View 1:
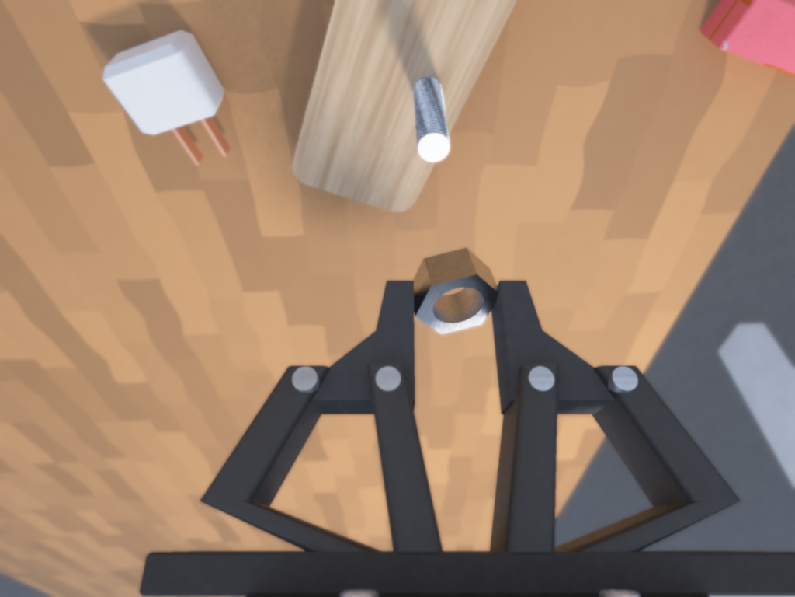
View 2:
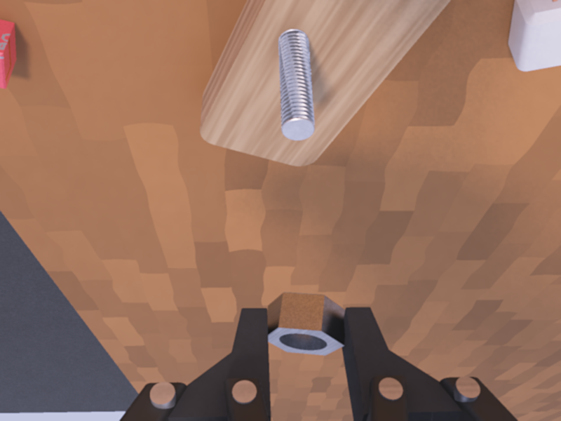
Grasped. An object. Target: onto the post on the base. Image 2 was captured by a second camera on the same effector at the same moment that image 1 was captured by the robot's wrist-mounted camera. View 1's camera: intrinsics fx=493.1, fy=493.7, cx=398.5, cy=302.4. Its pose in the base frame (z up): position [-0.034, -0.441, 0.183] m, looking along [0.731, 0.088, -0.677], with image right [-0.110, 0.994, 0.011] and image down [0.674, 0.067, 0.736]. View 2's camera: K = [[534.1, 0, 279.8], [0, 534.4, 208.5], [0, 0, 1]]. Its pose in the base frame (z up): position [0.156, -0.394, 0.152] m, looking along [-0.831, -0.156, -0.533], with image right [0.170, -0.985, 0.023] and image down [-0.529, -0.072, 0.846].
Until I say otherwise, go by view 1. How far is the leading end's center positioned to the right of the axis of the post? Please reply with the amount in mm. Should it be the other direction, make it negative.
0.1
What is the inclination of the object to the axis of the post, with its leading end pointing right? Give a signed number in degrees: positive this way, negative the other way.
-9
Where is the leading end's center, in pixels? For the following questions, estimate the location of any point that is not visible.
[448, 278]
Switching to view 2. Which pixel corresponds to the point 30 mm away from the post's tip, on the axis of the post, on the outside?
[302, 219]
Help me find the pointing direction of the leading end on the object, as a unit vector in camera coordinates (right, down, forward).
[0.13, -0.84, 0.53]
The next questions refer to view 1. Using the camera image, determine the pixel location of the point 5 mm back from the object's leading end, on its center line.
[454, 294]
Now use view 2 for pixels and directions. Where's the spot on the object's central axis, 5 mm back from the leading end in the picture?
[304, 327]
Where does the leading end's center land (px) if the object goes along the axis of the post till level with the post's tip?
[297, 129]
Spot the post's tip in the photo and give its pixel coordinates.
[298, 130]
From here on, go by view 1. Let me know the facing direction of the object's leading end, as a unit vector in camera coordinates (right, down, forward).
[-0.16, -0.72, 0.67]
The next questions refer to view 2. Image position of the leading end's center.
[306, 307]
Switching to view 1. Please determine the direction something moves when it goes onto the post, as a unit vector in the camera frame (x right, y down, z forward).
[-0.01, -0.74, 0.68]
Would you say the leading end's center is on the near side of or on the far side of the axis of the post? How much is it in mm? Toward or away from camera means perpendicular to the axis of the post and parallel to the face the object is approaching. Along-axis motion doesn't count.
far side, 0.4 mm
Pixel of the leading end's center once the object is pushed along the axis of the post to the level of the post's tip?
[434, 149]
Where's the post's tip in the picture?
[433, 148]
